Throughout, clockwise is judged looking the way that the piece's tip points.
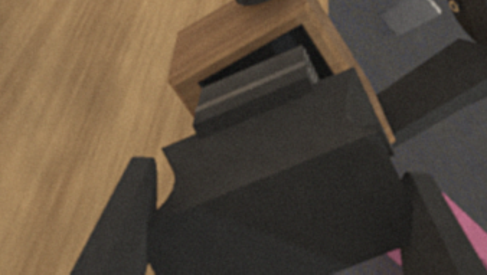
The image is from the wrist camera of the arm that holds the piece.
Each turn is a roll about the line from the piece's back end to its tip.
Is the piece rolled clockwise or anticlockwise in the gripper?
Anticlockwise
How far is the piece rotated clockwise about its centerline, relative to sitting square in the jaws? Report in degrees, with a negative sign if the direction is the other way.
-27
